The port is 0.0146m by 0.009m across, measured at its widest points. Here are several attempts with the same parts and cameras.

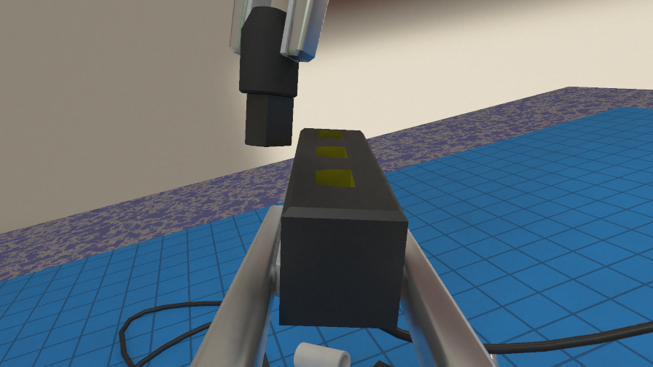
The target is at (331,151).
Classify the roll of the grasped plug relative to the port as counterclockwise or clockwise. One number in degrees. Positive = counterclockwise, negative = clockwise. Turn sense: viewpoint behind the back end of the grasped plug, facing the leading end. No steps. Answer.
-27.3
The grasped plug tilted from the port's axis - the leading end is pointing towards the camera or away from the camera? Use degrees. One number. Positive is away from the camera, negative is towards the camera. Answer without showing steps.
-8.7
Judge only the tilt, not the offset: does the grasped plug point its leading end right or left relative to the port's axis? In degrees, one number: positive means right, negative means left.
-1.3
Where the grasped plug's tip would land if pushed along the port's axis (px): (266,149)

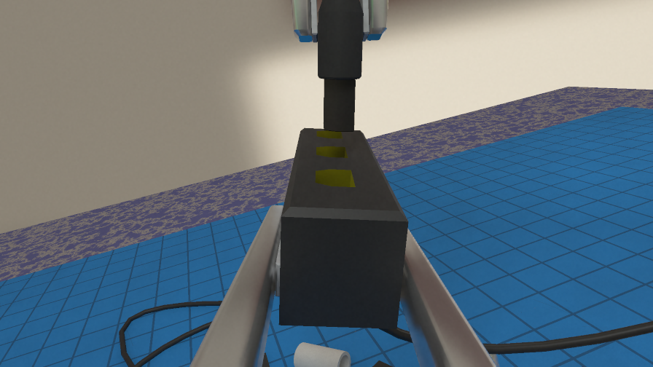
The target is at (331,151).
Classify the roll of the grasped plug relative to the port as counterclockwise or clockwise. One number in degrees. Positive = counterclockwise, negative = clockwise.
0.0
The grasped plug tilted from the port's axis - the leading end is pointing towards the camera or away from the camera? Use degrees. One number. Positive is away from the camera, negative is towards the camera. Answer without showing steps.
0.2
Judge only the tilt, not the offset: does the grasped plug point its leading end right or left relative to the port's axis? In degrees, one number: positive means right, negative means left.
2.1
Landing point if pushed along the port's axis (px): (336,150)

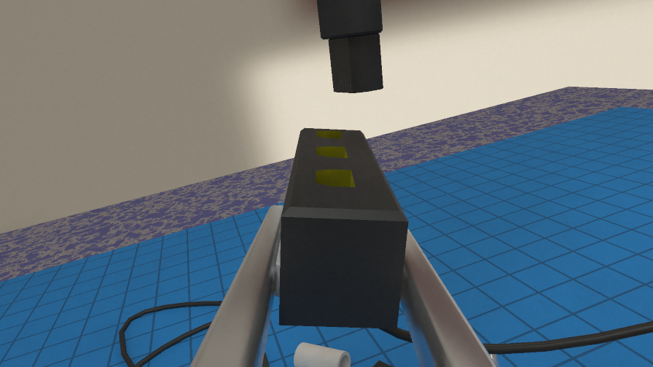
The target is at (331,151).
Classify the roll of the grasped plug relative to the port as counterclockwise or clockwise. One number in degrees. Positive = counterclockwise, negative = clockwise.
29.6
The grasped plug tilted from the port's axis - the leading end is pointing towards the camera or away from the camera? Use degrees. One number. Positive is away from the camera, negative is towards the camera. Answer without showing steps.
0.8
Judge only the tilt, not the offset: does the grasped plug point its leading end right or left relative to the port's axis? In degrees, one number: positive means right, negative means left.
9.0
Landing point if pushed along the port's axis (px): (351,154)

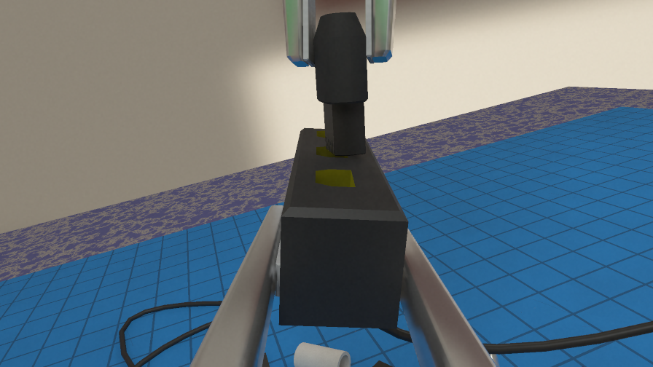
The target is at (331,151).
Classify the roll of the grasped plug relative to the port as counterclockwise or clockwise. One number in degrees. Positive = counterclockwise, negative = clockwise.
13.4
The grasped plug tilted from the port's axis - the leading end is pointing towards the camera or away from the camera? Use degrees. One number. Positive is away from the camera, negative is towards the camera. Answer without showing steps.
-0.6
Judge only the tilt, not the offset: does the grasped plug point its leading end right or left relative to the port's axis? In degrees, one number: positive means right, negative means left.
6.2
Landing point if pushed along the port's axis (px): (344,153)

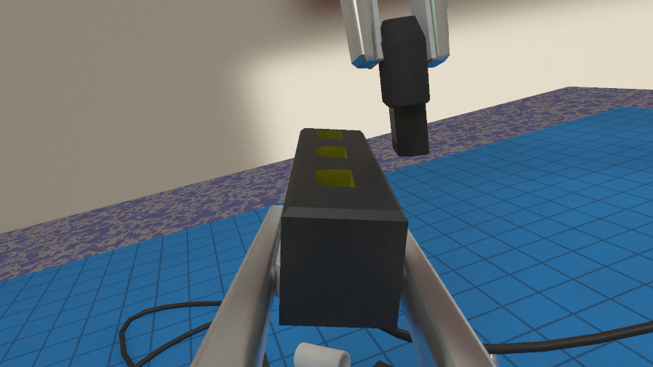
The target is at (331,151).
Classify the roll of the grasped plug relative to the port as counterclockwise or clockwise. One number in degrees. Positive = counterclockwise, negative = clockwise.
0.1
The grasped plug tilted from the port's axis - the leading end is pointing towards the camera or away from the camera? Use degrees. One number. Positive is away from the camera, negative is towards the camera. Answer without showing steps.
1.5
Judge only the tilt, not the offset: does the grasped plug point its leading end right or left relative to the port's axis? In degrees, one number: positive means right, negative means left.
10.6
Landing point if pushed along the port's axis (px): (409,154)
